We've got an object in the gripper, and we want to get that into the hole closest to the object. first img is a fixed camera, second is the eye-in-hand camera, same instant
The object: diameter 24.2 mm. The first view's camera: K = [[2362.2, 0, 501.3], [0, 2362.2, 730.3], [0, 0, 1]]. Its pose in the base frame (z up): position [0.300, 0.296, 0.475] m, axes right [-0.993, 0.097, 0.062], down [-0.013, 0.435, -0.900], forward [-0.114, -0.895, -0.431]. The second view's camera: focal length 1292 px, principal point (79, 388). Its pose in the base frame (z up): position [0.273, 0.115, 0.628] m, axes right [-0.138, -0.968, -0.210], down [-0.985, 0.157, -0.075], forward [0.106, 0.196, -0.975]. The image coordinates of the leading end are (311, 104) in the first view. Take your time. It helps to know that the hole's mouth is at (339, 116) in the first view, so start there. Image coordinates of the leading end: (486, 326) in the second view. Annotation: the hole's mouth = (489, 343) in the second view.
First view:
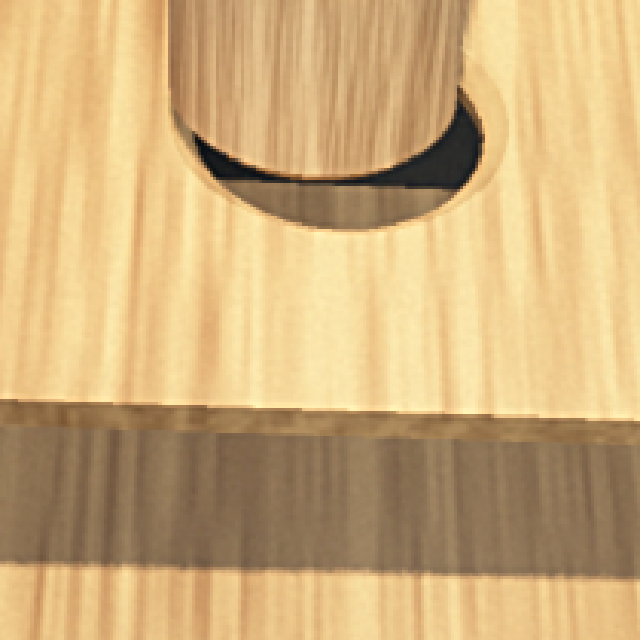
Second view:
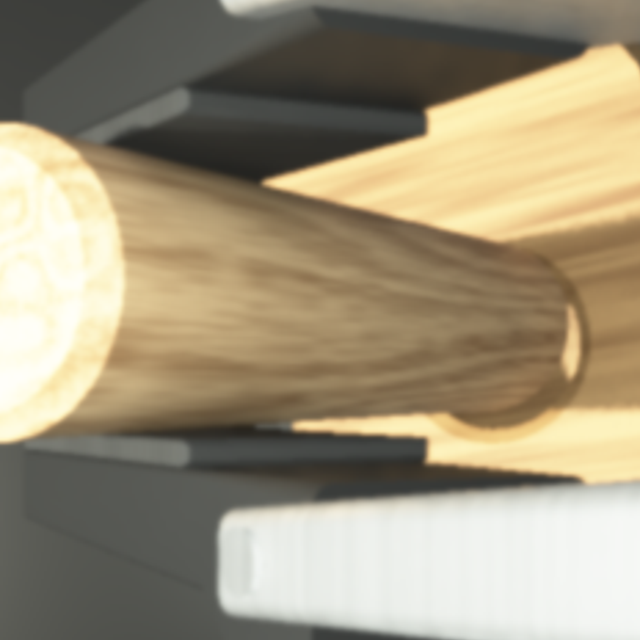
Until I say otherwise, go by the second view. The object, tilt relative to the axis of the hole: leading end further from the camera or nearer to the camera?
further
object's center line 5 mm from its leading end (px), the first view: (314, 54)
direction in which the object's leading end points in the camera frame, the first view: [-0.11, 0.63, 0.77]
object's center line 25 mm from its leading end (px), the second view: (419, 321)
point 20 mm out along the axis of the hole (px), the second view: (427, 340)
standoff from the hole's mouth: 0.8 mm
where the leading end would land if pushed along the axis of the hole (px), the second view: (489, 327)
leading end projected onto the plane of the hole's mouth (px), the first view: (311, 112)
